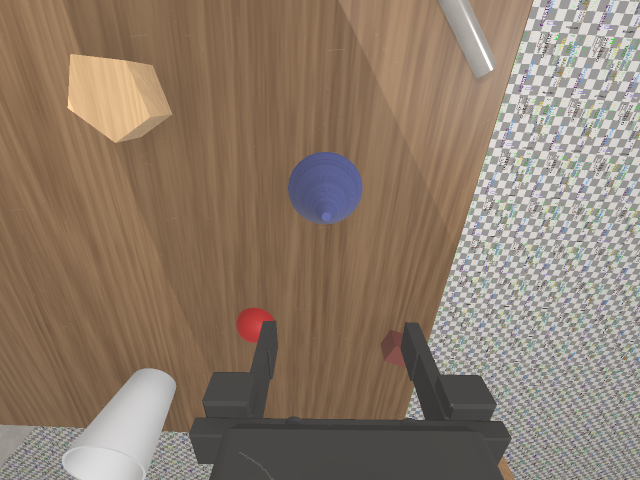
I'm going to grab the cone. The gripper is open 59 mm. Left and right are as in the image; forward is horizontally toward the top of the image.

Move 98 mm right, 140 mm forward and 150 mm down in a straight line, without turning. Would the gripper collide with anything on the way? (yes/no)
no
